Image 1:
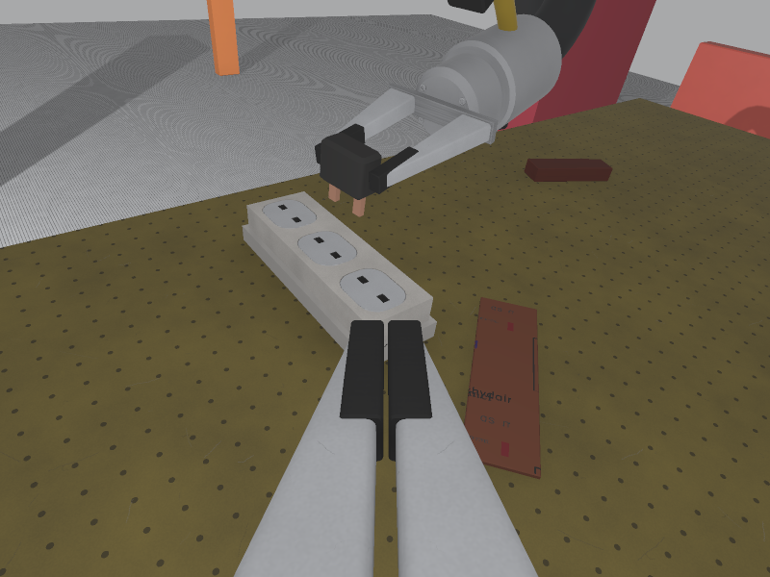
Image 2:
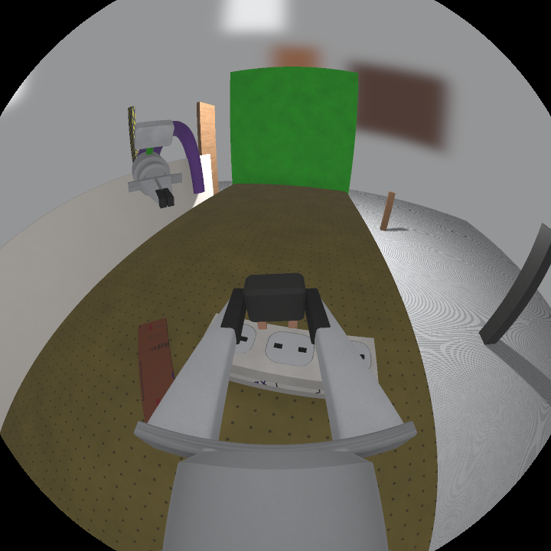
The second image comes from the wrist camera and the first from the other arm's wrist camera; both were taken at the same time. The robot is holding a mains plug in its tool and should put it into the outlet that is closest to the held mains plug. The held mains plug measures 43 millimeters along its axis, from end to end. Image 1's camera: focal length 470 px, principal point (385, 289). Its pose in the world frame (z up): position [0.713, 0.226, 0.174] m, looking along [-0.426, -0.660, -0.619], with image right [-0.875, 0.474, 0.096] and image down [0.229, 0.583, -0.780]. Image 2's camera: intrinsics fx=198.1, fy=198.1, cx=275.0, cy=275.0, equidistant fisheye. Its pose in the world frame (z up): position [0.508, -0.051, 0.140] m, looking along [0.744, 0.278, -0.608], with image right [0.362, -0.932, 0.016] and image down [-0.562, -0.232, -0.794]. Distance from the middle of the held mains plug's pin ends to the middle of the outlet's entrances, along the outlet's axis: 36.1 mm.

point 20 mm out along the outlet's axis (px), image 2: (292, 335)

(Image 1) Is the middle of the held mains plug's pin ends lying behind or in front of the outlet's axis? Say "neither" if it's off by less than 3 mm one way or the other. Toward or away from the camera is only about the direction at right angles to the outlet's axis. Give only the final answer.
in front

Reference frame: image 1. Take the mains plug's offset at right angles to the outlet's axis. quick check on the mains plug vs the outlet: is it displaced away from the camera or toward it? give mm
toward the camera, 5.5 mm

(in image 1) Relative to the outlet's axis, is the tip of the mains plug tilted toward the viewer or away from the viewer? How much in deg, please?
away, 3.7°

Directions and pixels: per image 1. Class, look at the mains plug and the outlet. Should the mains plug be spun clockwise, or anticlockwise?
clockwise
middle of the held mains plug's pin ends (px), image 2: (277, 327)
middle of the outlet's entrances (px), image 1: (327, 247)
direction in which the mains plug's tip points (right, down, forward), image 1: [-0.14, 0.74, 0.66]
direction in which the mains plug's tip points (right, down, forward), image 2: [0.06, 0.80, 0.59]
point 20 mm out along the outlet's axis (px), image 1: (327, 223)
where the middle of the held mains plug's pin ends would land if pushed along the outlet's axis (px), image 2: (276, 351)
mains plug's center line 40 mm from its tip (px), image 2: (274, 285)
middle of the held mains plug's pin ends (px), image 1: (345, 206)
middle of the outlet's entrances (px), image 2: (290, 347)
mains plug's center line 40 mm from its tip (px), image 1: (351, 150)
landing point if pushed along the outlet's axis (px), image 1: (343, 252)
